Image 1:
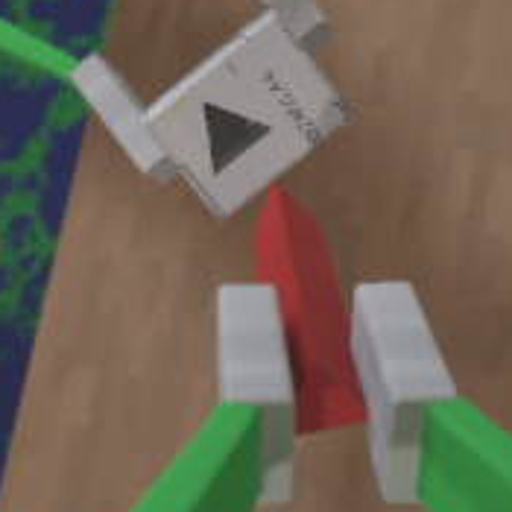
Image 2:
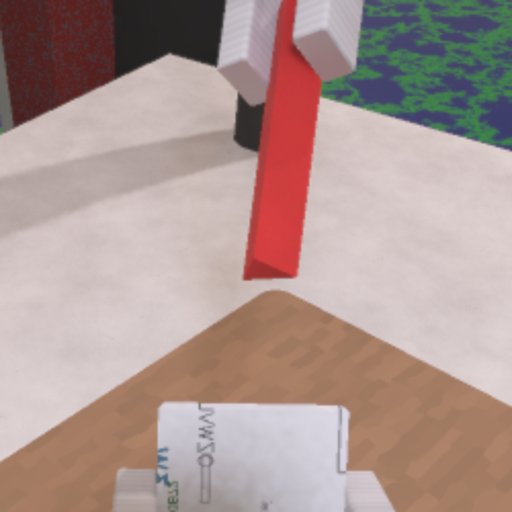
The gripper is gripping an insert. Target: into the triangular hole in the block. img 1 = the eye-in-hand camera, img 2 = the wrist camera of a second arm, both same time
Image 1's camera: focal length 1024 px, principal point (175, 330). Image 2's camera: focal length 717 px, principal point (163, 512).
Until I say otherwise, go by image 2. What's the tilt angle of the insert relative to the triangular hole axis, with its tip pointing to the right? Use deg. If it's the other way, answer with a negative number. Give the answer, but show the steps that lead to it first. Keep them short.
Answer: Tip at (264, 272)
50 mm back along its center line: (286, 94)
If it were straight, that would be at (270, 75)
The difference has a component of 17.2 px to the right
At about 3.79 px/mm, that's 17.2 / 3.79 = 4.5 mm
Its back end leans asin(4.5 / 50) = 5° that way, so its tip points to the left
So: -5
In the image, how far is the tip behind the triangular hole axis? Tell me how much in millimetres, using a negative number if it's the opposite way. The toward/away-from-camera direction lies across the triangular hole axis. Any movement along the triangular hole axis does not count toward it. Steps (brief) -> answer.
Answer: Tip at (264, 272), triangular hole at (268, 406)
Gap along the axis ≈ 36.4 mm
Pushed straight in, it lands at (259, 408)
Its miss has a component of 2.3 px away from the viewer
Scale that way ≈ 0.13 px/mm
Offset = 2.3 / 0.13 = 17.7 mm
So: +17.7
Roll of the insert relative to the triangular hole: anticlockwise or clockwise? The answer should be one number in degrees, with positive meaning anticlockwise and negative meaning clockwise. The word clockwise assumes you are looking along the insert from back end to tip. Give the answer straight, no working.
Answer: -26
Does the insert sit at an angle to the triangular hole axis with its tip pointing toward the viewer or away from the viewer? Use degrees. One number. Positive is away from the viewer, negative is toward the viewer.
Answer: -10
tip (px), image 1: (282, 215)
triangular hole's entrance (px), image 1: (230, 135)
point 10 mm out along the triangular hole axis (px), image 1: (231, 140)
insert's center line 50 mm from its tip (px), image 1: (305, 322)
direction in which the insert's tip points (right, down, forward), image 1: [0.01, -0.49, 0.87]
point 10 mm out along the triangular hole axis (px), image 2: (270, 366)
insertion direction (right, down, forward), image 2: [-0.02, 0.99, 0.11]
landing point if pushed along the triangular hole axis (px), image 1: (272, 188)
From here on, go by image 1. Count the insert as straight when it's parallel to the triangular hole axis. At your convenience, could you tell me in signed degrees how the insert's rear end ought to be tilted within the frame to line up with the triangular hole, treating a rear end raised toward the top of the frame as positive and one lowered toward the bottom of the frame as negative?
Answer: +12°
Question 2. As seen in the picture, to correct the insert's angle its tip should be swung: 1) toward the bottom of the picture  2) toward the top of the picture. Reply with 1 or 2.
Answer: 1
